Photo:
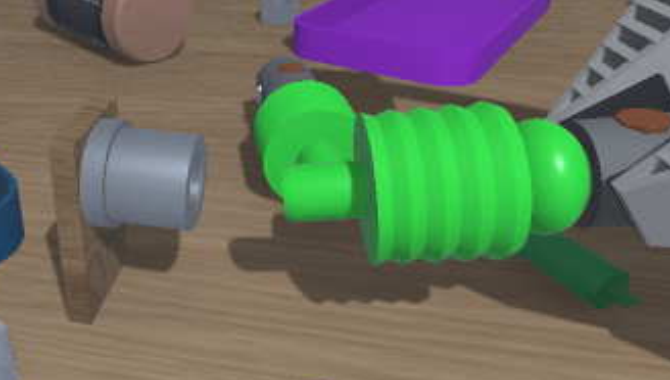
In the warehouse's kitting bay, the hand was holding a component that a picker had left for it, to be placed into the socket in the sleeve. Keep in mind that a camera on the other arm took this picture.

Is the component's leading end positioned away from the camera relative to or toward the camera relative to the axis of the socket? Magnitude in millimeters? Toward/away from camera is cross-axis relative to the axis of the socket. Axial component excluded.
Hard to tell from this view: somewhere between 2.0 mm toward and 9.0 mm away. A closer look or another angle would help.
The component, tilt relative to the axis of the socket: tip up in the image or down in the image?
Down
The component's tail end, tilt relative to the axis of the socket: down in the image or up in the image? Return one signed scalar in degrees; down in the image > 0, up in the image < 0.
-10.8
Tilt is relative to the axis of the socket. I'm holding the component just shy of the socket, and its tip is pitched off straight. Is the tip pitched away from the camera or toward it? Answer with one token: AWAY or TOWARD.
TOWARD
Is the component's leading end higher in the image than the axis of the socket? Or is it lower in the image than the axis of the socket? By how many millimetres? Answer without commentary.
Lower, 0.3 mm
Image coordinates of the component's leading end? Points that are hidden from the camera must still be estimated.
[282, 194]
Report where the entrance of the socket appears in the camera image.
[196, 182]
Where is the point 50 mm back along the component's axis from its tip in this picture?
[496, 179]
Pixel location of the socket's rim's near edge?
[191, 182]
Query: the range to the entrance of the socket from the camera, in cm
16.8 cm
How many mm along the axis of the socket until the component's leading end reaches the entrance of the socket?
22.4 mm
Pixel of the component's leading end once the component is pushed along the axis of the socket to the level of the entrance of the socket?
[196, 183]
